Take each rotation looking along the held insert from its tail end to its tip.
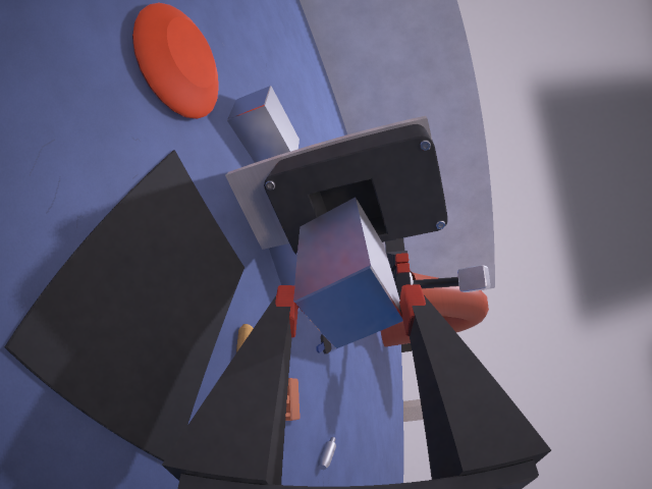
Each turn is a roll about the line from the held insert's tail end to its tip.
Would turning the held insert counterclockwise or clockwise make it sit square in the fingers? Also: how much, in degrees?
clockwise, 30°
